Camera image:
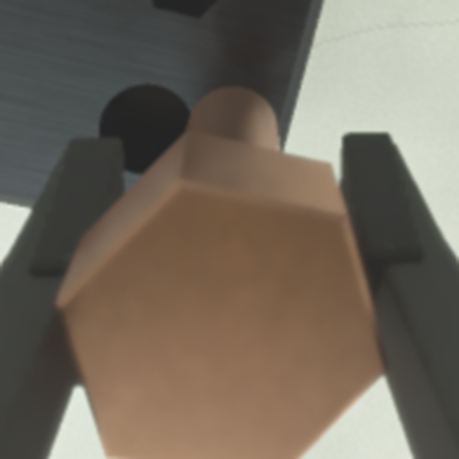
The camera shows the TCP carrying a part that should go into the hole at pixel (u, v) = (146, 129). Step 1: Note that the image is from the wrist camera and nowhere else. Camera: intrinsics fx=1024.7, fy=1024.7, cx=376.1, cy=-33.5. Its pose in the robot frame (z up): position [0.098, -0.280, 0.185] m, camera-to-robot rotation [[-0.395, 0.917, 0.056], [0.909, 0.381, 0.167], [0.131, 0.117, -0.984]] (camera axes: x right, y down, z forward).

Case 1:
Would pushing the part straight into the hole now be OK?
No. Move the part 11 mm to the left and 4 mm away from the viewer. Then push it straight in.

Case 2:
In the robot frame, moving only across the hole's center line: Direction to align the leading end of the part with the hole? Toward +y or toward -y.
-y

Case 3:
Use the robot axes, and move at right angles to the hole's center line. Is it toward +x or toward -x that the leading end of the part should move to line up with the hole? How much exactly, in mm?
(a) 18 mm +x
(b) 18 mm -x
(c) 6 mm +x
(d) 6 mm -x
c

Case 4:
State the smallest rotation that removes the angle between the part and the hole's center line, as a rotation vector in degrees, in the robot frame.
[0, 0, 0]

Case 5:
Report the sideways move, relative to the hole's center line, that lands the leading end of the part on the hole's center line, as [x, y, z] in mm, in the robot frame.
[6.0, -10.3, 0.0]

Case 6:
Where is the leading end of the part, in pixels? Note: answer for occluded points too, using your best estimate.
(232, 128)

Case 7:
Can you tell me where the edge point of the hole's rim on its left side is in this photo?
(99, 122)

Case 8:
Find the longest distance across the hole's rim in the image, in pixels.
95 px

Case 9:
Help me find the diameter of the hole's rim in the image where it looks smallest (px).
90 px

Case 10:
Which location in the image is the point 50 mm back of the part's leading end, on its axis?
(228, 284)

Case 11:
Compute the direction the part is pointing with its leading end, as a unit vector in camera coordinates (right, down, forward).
[-0.13, -0.11, 0.98]

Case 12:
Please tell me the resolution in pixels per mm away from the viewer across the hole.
7.1

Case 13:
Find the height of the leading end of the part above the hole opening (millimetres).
6 mm

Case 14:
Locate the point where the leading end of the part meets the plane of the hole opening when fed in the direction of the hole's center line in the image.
(232, 116)
